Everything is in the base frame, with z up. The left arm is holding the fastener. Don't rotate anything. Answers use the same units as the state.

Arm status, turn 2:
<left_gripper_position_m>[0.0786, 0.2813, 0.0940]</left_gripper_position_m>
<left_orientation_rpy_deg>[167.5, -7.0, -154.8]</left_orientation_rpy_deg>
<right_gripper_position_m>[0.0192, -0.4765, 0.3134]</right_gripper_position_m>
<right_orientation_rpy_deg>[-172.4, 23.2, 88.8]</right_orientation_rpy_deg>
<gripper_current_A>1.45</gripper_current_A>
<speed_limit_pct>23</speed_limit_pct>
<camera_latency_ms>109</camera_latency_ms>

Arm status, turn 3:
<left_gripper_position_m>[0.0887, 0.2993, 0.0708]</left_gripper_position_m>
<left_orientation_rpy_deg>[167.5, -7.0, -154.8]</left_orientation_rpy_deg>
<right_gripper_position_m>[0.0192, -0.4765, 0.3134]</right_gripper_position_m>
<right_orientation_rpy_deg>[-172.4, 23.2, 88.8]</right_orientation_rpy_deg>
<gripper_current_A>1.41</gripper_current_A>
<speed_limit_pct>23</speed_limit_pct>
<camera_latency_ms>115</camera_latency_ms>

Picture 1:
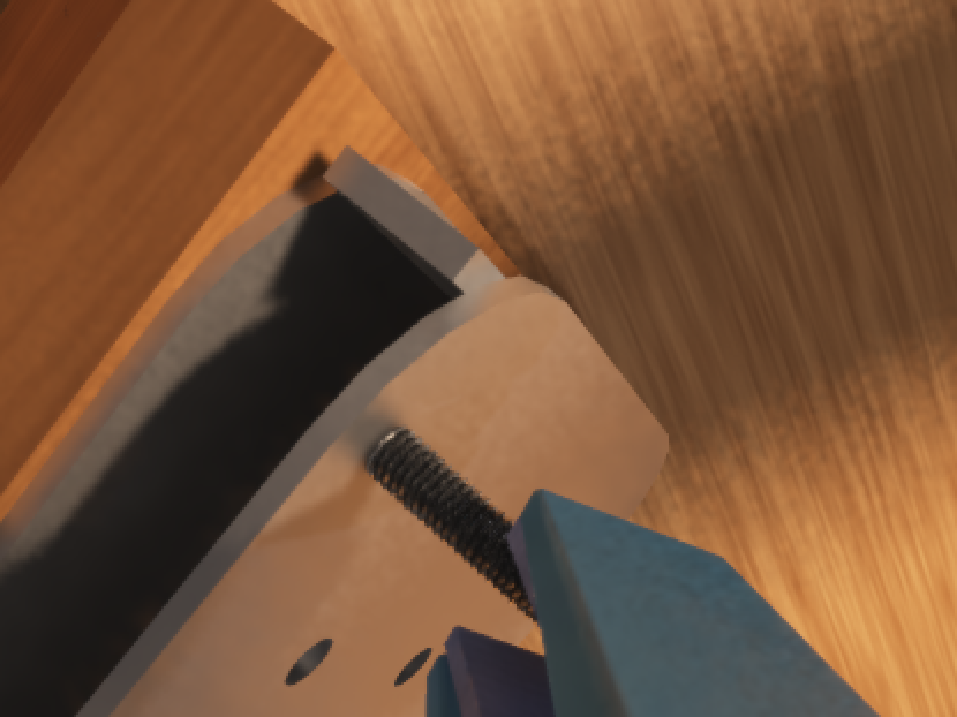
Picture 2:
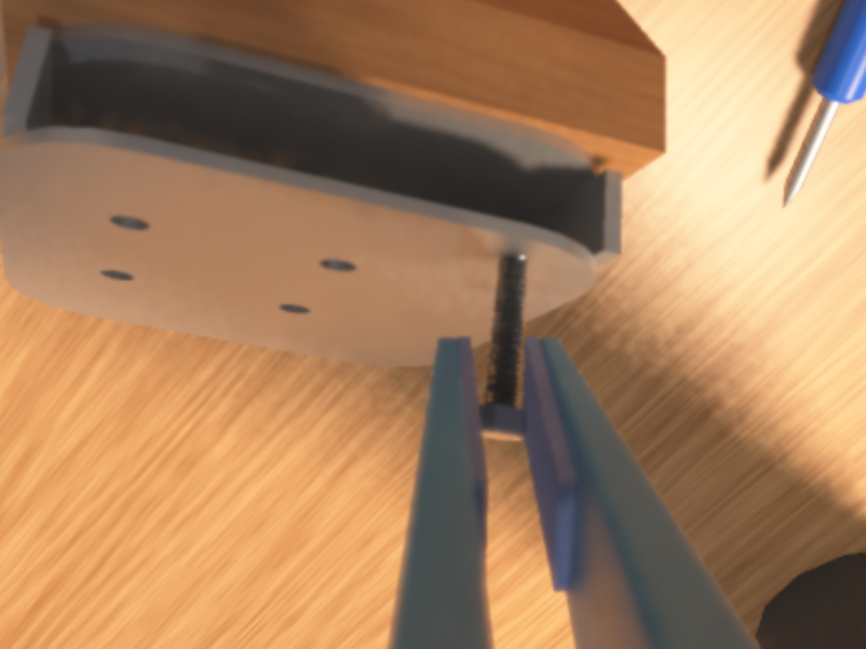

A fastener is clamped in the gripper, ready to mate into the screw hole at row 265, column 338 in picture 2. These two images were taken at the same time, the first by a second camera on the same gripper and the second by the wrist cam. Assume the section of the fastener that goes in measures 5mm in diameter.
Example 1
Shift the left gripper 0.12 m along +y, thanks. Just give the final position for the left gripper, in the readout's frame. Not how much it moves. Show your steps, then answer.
Now at [0.0887, 0.2993, 0.0708]
Move by [0.0000, 0.1200, 0.0000]
x: 0.0887 + 0.0000 = 0.0887
y: 0.2993 + 0.1200 = 0.4193
z: 0.0708 + 0.0000 = 0.0708
Answer: [0.0887, 0.4193, 0.0708]
